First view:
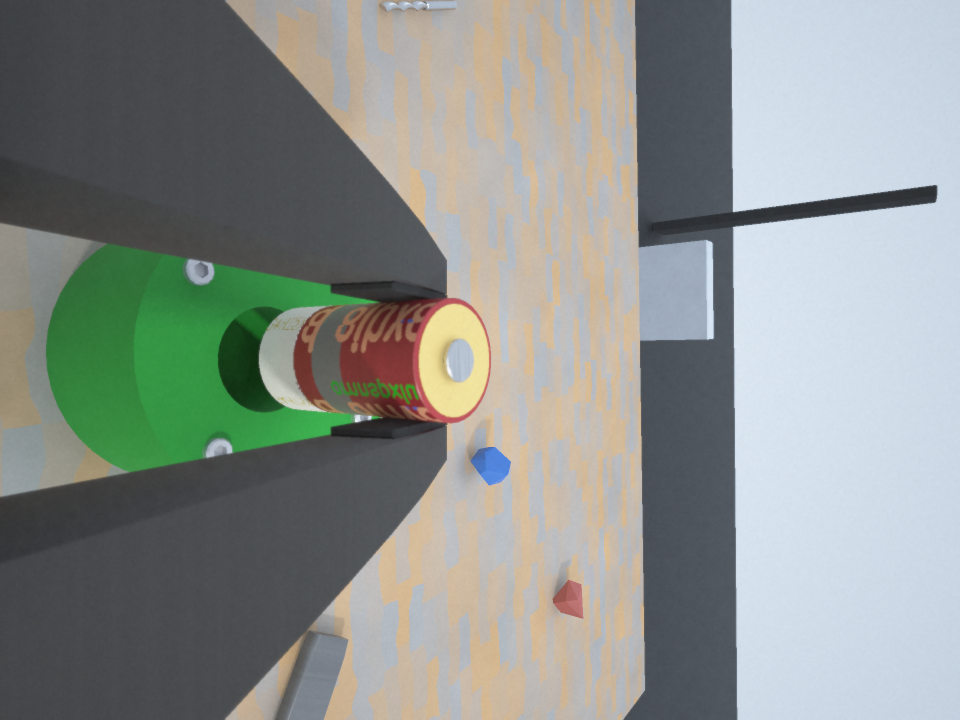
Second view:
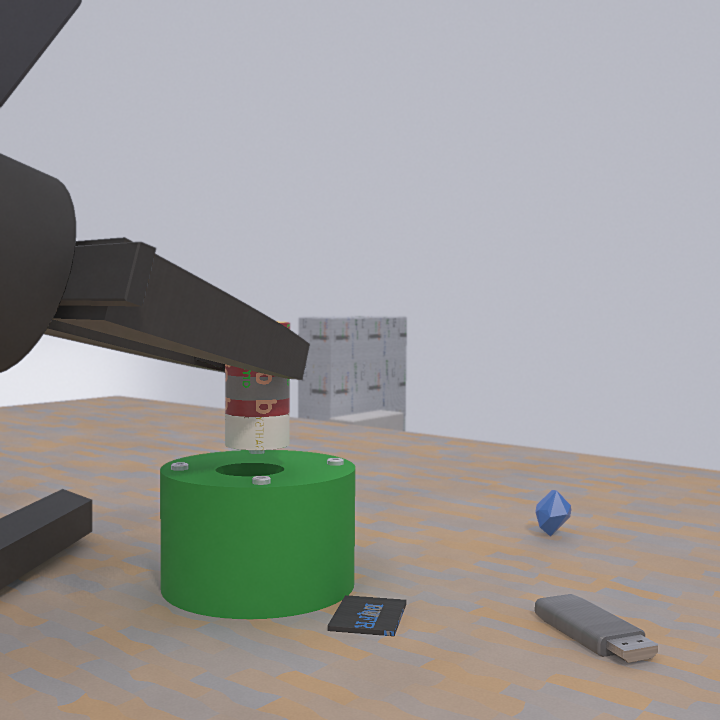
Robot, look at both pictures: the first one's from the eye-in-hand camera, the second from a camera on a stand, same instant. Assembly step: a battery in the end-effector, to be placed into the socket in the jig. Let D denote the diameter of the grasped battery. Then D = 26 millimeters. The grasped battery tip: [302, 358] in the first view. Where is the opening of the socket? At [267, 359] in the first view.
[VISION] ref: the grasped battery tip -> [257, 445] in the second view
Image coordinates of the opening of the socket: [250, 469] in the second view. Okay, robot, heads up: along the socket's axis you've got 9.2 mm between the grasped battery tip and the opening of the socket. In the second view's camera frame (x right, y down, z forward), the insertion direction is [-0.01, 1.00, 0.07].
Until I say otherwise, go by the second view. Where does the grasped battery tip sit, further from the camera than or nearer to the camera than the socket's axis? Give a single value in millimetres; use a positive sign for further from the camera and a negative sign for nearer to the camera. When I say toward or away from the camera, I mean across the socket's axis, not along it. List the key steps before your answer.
The second view: tip at [257, 445], socket at [250, 469]
The first view: tip at [302, 358], socket at [267, 359]
Let g be the gap along the axis, d the offset away from the second view's camera, and s the offset to the right in the second view
s ≈ 2.8 mm
In the second view it looks 9.6 mm out along the axis: 0.98 g + 0.19 d = 9.6
In the first view it looks -0.3 mm across the axis (down is positive): -0.75 d + 0.66 s = -0.3
Solving: g = 9.2 mm, d = 2.9 mm
Final answer: 2.9

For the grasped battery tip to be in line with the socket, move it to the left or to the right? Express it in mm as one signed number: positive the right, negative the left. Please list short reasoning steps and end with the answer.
Tip at [257, 445], socket at [250, 469]
Gap along the axis ≈ 9.2 mm
Pushed straight in, it lands at [257, 467]
Its miss has a component of 7.1 px to the right
Scale that way ≈ 2.5 px/mm
Offset = 7.1 / 2.5 = 2.8 mm
Final answer: -2.8
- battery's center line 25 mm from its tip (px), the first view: [371, 359]
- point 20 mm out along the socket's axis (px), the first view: [317, 359]
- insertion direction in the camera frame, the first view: [-0.81, 0.00, 0.59]
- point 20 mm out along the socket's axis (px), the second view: [250, 419]
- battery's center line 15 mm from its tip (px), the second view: [257, 408]
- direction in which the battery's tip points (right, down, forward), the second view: [-0.02, 1.00, 0.07]
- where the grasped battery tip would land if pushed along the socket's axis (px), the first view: [280, 358]

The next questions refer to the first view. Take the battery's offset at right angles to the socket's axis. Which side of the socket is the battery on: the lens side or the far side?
the far side

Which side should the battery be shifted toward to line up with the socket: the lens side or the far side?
the lens side
